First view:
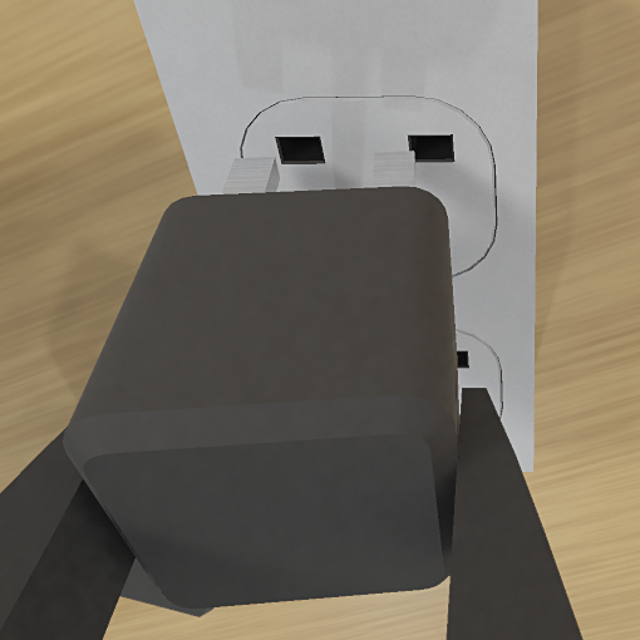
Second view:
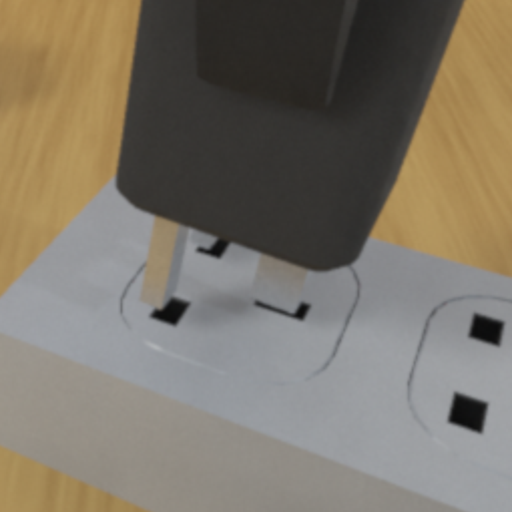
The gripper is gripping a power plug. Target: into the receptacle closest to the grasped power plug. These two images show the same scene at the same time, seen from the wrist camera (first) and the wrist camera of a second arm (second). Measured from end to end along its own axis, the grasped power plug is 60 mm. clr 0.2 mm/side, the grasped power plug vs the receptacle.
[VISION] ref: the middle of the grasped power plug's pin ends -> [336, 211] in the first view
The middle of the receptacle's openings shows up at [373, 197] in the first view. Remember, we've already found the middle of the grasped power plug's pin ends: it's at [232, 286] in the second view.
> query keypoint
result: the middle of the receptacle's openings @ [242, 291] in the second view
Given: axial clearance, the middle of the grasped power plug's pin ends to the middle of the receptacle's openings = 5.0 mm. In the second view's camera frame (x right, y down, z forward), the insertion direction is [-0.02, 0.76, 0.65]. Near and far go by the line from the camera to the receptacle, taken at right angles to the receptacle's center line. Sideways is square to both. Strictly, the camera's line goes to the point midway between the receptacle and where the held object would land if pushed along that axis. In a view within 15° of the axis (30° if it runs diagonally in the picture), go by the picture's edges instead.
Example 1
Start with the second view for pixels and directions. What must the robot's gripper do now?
Swing the power plug's back end 3° to the left and 4° toward the viewer, pivoting on its tip. Shift the power plug 1.8 mm to the right and 5.3 mm away from the viewer. Then slide it straight in.
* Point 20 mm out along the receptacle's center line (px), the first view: [355, 267]
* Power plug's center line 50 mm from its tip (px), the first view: [298, 457]
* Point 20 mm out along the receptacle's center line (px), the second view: [260, 199]
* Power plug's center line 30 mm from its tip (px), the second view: [274, 127]
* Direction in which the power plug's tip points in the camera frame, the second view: [-0.09, 0.79, 0.61]
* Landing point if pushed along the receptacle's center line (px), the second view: [228, 308]
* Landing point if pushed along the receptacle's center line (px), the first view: [341, 195]

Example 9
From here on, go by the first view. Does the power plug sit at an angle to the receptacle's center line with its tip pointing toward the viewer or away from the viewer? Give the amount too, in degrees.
Toward, 1°
